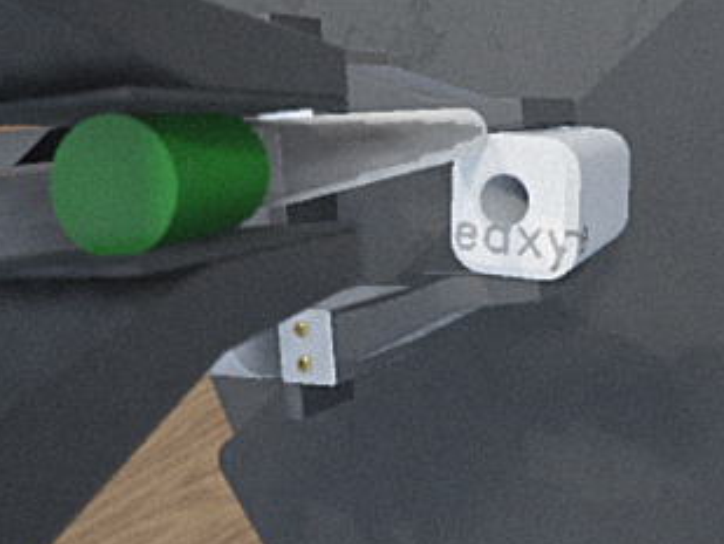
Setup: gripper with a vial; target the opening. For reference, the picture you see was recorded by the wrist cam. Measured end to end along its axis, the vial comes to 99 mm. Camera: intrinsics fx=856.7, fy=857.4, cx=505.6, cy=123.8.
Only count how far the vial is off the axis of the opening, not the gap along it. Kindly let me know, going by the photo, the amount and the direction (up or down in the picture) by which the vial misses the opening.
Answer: Up, 14 mm
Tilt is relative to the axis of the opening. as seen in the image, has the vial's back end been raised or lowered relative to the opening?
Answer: it's been lowered.
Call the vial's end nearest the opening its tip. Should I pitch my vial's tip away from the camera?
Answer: No.
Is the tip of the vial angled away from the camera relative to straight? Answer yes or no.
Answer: yes
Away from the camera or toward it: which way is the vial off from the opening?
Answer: away
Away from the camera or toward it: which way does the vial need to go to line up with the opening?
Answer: toward
